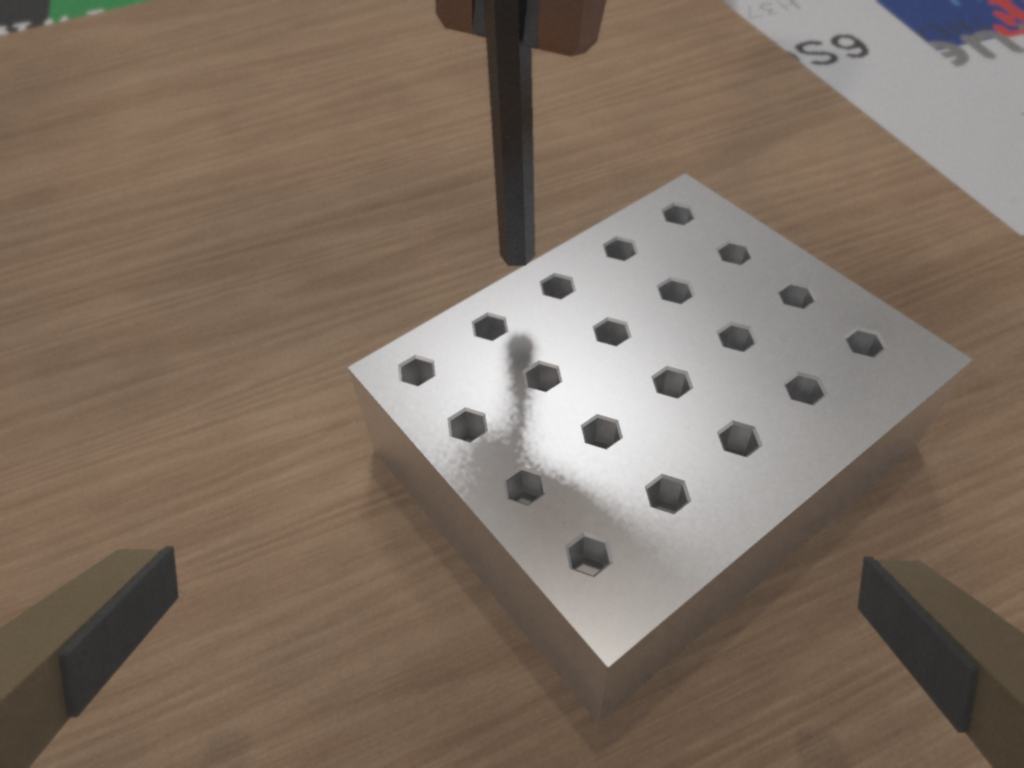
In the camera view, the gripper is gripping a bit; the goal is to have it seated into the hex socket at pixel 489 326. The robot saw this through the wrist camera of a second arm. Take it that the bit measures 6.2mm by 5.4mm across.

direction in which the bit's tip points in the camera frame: [0.04, 0.62, 0.79]
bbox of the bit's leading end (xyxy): [500, 246, 534, 267]

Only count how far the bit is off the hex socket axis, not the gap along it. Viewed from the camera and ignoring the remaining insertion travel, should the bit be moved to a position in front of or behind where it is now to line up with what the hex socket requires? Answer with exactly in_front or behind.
in_front

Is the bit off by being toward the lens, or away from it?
Away from the lens, 4 mm.
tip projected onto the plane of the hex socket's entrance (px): (519, 310)
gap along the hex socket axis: 13 mm
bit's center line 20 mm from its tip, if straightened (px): (513, 161)
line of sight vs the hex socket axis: 43°

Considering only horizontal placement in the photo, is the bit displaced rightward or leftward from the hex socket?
It's displaced rightward.

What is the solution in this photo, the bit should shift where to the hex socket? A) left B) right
A
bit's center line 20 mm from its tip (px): (513, 161)
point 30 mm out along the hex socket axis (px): (478, 196)

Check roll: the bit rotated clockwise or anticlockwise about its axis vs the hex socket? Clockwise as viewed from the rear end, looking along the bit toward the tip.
anticlockwise

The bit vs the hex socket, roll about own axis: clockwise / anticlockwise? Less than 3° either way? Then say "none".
anticlockwise
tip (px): (517, 256)
